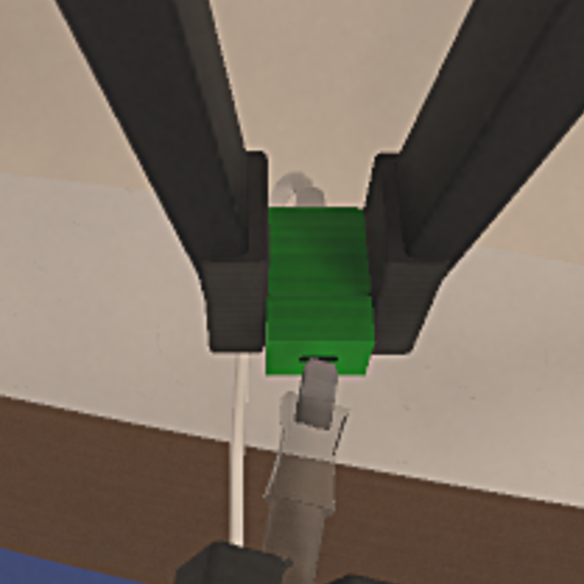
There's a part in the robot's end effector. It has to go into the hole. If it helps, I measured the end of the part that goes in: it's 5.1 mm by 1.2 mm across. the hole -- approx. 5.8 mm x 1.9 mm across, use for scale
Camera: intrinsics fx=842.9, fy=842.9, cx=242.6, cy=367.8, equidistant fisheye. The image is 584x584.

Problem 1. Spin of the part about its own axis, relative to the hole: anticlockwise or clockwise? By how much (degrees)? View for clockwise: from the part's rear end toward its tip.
Can't tell exactly from this view: somewhere between 31° clockwise and 5° anticlockwise. I'd look again from closer, or from another side.

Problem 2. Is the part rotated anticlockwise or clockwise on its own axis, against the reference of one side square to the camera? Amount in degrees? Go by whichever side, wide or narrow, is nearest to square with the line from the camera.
Unclear from this view: probably between 43° clockwise and 8° clockwise. A closer look or another angle would help.

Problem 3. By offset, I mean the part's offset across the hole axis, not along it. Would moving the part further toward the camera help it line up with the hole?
No

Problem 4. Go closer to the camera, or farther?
Farther.

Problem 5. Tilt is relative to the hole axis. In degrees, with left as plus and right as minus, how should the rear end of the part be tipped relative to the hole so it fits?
-10°

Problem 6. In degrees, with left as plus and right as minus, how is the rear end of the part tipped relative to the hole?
+10°

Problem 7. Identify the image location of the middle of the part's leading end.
(322, 362)

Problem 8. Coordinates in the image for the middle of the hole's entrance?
(318, 359)

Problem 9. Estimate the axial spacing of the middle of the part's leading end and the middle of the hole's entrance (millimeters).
3.2 mm

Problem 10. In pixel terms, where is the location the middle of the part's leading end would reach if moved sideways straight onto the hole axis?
(319, 379)

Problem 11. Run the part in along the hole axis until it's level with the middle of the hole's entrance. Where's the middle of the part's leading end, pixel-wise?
(321, 341)

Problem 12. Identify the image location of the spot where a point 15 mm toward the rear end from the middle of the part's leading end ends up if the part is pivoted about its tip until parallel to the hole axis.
(326, 465)
